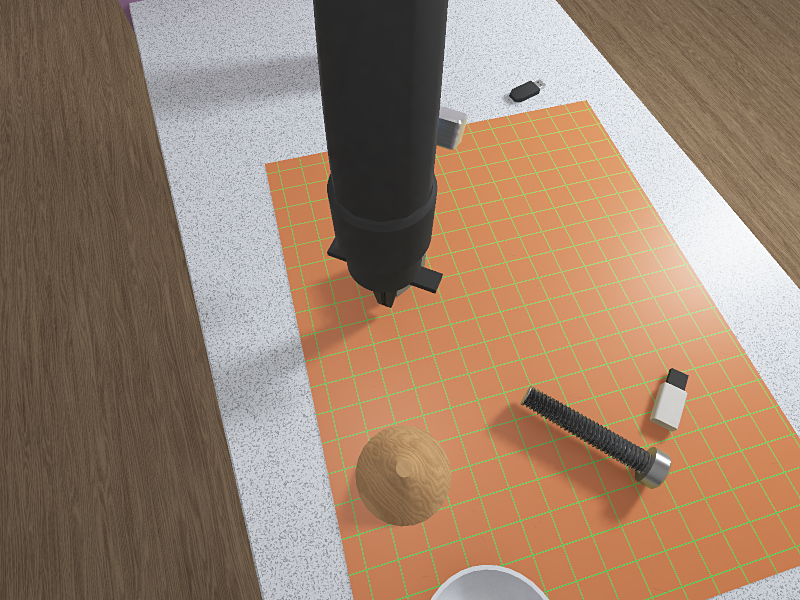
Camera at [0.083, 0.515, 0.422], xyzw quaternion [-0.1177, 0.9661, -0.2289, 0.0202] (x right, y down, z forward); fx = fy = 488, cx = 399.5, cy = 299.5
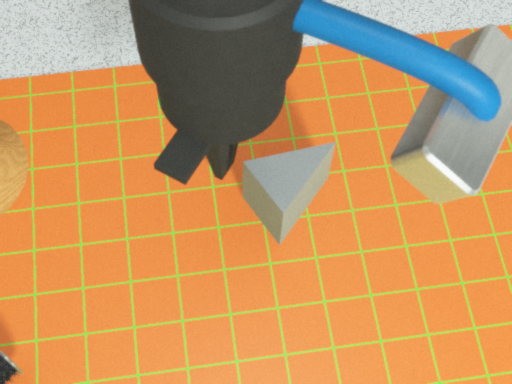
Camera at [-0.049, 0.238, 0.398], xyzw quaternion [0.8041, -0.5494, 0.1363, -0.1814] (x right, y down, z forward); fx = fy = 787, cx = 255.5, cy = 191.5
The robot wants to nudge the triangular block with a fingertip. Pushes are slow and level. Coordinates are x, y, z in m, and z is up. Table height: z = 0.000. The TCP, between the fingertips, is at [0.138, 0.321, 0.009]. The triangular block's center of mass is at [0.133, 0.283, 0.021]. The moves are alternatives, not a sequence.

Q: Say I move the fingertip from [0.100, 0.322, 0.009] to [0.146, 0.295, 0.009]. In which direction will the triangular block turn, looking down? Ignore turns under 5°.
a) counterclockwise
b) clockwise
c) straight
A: b

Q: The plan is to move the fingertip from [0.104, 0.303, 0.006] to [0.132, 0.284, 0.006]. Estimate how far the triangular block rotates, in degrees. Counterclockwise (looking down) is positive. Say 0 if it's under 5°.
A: 0

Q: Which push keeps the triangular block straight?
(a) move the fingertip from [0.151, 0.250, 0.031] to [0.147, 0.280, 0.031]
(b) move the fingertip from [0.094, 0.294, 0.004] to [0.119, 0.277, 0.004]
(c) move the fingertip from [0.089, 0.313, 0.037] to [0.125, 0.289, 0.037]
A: (c)

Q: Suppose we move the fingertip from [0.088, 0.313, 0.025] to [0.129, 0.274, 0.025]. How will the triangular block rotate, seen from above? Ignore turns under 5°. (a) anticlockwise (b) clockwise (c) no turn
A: a

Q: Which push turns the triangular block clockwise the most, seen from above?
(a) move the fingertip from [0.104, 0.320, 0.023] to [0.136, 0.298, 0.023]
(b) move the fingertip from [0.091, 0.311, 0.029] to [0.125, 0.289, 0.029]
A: (a)
